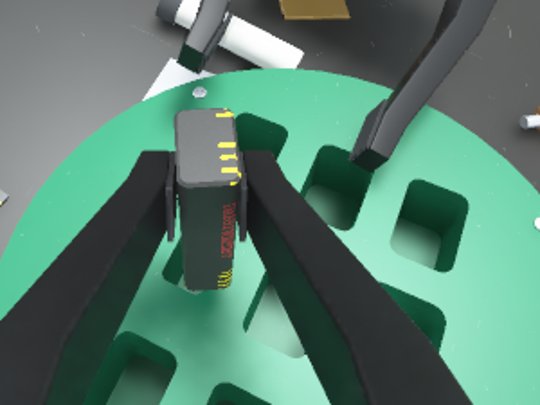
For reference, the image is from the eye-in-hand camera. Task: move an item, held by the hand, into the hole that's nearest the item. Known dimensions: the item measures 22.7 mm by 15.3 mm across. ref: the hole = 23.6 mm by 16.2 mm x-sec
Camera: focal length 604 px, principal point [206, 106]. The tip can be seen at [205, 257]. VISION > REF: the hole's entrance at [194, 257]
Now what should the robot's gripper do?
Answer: Swing the item's back end 2.5° closer to the camera, pivoting on its tip. Turn it 30.2° clockwise, as seen from its back end. Move the item 3.8 mm left and 5.1 mm farther from the camera. Then guide it straight in.
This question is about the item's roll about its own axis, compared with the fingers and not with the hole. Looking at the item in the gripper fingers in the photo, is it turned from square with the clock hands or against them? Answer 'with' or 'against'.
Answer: against
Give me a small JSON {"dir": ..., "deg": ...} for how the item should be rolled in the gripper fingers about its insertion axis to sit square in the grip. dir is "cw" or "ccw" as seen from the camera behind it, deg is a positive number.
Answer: {"dir": "cw", "deg": 4.2}
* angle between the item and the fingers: 56.3°
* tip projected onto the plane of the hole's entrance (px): [206, 270]
